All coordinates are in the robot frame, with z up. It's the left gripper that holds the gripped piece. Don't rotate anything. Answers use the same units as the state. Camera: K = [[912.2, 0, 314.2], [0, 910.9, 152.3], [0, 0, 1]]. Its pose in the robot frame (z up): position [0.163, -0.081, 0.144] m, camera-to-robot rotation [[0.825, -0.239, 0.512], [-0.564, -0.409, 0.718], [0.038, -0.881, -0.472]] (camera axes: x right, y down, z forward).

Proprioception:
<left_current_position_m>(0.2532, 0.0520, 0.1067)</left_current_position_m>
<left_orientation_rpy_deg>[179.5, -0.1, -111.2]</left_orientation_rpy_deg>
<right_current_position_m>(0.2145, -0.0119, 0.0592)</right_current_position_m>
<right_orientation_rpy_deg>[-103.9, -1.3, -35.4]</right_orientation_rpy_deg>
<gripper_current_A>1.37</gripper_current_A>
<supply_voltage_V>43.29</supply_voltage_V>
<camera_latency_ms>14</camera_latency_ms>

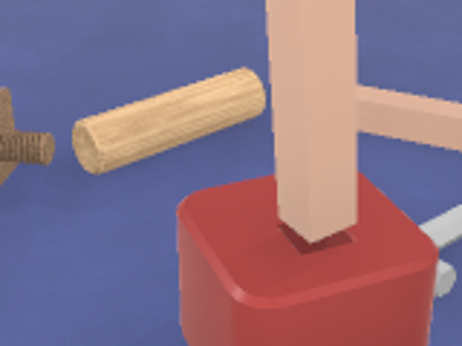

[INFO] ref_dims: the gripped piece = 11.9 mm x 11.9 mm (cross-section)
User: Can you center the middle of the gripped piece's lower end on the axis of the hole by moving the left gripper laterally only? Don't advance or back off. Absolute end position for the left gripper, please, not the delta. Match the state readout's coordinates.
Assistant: (0.2547, 0.0546, 0.1067)
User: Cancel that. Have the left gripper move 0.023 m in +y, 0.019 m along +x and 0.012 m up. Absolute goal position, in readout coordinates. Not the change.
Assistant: (0.2722, 0.0750, 0.1187)
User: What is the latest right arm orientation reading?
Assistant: [-103.9, -1.3, -35.4]
